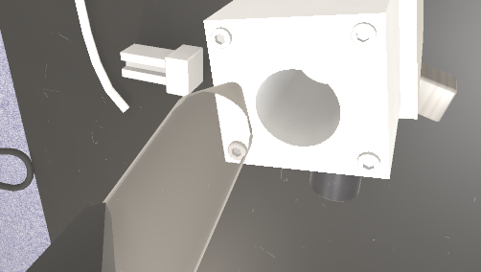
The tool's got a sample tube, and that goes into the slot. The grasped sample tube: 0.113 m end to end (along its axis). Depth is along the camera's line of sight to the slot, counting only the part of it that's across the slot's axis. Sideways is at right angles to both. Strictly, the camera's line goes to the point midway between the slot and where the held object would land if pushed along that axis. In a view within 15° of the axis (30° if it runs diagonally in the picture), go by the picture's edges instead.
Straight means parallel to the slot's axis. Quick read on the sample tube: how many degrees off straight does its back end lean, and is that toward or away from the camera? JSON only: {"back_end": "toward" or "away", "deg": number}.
{"back_end": "away", "deg": 3}

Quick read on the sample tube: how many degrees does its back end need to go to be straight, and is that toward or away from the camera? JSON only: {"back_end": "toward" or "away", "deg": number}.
{"back_end": "toward", "deg": 3}

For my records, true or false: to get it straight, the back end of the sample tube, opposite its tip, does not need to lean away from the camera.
True

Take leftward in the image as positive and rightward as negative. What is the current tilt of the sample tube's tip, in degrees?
6°

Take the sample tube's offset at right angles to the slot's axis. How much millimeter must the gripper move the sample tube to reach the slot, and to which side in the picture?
18.8 mm to the right

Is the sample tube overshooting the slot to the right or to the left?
left

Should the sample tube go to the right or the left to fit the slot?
It should go to the right.
